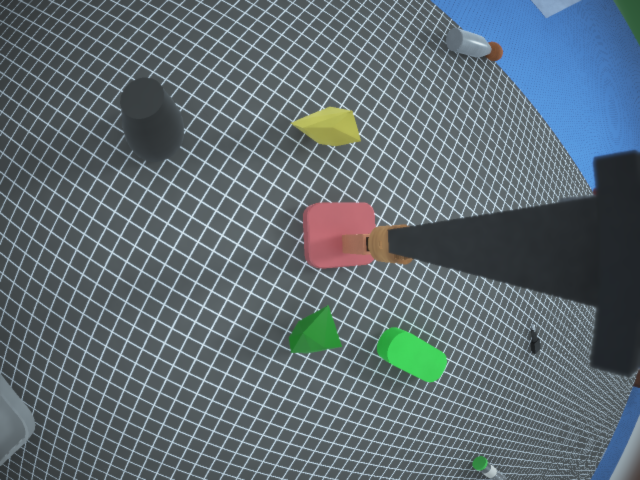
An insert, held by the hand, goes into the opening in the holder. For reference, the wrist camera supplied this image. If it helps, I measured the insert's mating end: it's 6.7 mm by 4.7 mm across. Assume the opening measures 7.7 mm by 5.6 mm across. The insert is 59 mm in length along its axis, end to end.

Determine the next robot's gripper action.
It's lined up and straight, so push it straight in.
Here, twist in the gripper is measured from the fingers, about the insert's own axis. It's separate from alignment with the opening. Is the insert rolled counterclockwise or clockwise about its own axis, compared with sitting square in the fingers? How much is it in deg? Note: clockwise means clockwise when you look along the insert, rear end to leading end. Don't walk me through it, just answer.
0°
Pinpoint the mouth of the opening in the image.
x=370, y=244
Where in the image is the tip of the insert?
x=371, y=243
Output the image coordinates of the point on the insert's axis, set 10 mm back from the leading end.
x=380, y=243
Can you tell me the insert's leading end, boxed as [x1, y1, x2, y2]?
[367, 237, 375, 250]
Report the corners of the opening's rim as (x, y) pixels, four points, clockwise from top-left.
x=366, y=237, x=375, y=236, x=375, y=250, x=366, y=251
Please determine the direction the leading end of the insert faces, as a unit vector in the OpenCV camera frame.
[-0.33, 0.00, 0.94]
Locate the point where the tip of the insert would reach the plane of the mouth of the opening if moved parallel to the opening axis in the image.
x=370, y=243
